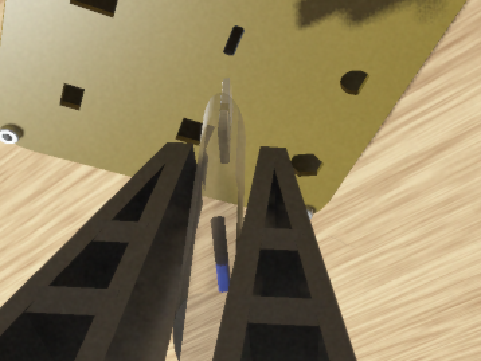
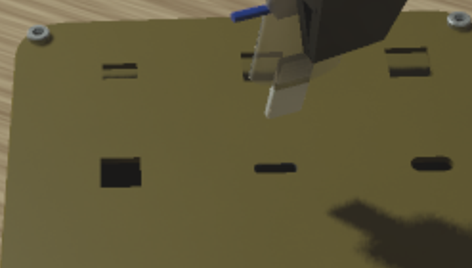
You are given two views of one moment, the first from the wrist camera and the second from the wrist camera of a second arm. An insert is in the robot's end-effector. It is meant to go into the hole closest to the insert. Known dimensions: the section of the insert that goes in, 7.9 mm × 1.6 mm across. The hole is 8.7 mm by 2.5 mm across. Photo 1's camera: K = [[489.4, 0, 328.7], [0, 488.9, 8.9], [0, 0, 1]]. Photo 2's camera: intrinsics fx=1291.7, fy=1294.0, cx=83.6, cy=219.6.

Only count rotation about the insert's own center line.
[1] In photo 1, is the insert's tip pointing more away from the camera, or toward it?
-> Away
